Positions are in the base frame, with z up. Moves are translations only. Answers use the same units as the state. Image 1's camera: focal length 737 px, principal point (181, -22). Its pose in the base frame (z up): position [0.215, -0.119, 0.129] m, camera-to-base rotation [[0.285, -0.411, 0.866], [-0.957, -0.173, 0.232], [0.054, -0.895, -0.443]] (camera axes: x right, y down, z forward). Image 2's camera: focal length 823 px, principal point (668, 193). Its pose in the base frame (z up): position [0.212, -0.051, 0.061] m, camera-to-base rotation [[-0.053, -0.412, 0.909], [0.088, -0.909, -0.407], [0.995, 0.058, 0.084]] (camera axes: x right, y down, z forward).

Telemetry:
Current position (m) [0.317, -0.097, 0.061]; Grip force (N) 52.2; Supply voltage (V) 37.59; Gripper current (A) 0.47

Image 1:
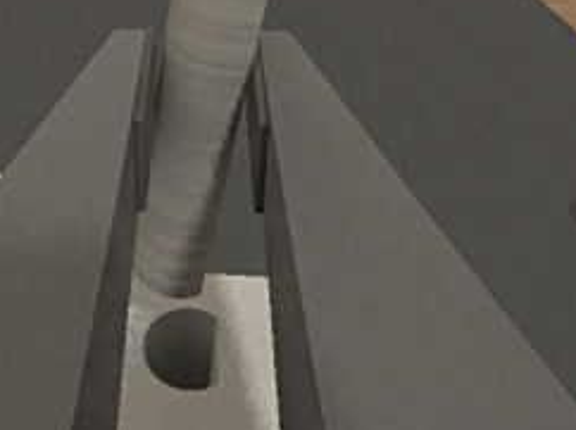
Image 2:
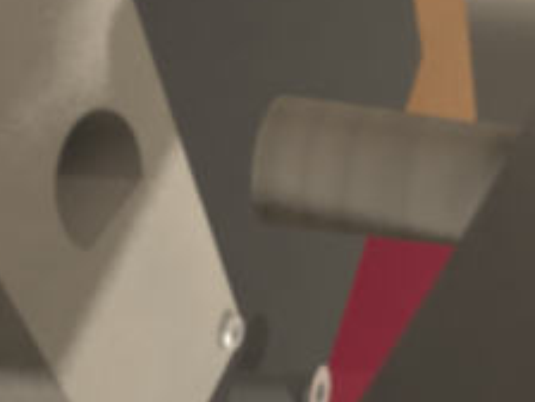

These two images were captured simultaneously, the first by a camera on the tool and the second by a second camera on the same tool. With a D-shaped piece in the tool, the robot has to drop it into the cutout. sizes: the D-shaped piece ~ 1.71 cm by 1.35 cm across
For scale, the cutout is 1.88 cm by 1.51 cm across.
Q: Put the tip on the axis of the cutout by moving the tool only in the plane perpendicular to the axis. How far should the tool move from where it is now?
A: [0.000, -0.004, 0.000]
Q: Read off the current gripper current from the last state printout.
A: 0.47 A
